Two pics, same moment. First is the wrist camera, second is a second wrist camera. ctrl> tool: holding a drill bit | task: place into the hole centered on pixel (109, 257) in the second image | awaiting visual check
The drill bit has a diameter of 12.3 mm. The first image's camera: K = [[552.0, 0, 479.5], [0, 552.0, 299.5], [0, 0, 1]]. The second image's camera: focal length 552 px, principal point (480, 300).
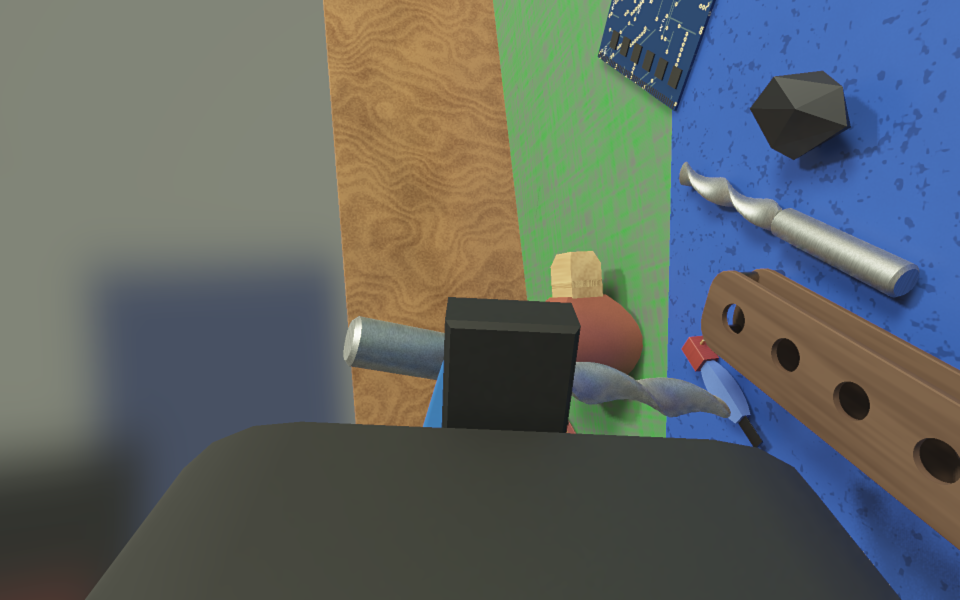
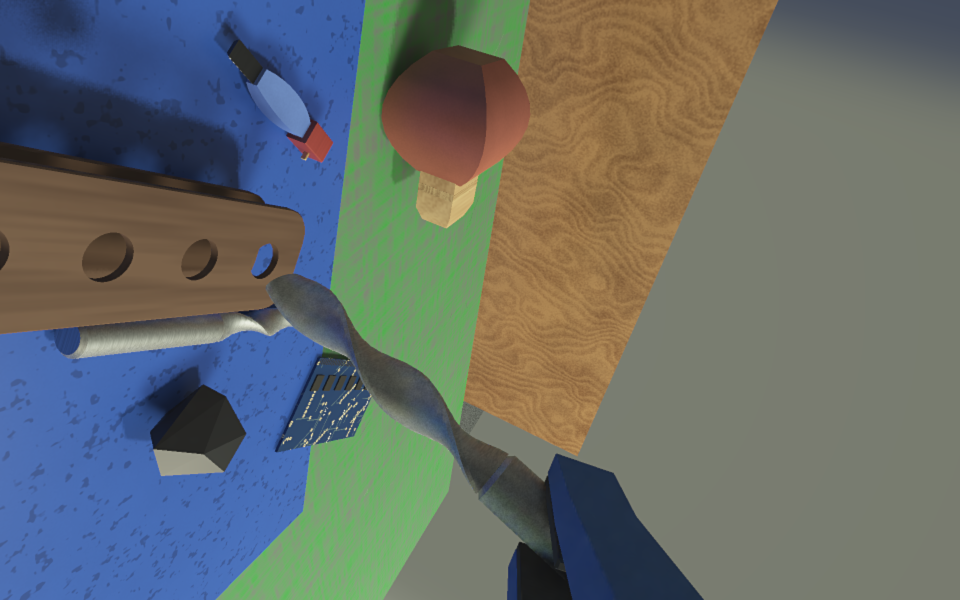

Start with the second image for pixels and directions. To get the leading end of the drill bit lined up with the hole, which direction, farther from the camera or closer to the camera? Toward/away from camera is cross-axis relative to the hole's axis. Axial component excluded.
closer

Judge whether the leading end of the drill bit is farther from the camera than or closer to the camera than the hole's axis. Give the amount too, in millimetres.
farther, 11.9 mm

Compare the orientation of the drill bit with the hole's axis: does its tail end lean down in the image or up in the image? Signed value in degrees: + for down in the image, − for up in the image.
16

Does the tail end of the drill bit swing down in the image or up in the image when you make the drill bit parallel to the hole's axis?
up

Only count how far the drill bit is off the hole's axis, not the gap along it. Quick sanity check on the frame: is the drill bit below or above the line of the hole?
Above

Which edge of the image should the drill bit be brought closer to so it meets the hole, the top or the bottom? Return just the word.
bottom

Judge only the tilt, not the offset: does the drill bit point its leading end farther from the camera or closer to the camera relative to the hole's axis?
closer

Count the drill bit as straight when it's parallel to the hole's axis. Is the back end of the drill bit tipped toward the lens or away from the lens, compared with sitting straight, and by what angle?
Away from the lens, 7°
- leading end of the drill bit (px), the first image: (717, 405)
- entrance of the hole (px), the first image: (850, 401)
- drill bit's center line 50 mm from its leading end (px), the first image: (592, 383)
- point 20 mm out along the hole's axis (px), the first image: (801, 409)
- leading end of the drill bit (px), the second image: (283, 282)
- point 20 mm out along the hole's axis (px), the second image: (172, 289)
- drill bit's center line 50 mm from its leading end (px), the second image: (435, 421)
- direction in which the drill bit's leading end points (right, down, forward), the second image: [-0.75, -0.63, 0.18]
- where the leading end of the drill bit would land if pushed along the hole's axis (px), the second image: (172, 230)
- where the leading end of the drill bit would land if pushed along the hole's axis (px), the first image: (803, 393)

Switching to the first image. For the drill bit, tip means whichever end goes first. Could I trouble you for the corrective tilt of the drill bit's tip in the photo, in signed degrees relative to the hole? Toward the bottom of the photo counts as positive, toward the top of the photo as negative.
-13°

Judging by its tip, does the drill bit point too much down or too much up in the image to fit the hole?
down
